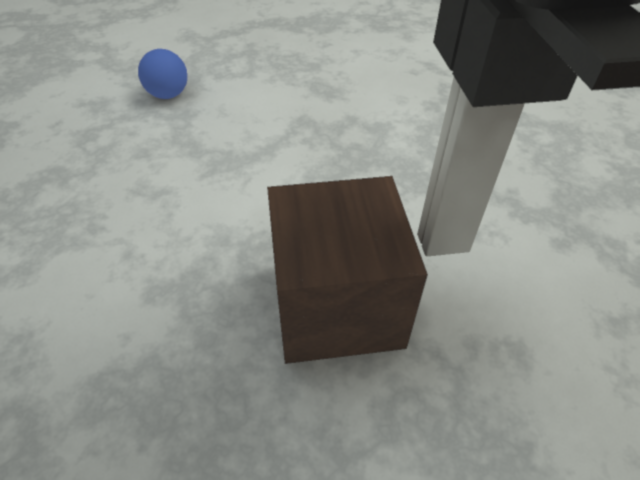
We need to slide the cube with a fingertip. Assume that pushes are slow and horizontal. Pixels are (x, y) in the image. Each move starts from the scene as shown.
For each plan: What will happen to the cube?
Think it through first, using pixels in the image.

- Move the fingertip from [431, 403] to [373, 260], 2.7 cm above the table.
Center of mass: [338, 269]
Looking along the push, its line passes 1.5 cm right of the center of mass.
Pushing on the right turns it counterclockwise.
Answer: It slides, and turns counterclockwise by about 25° (seen from above).

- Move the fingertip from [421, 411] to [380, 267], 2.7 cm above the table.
Center of mass: [338, 269]
Looking along the push, its line passes 1.7 cm right of the center of mass.
Pushing on the right turns it counterclockwise.
Answer: It slides, and turns counterclockwise by about 20° (seen from above).
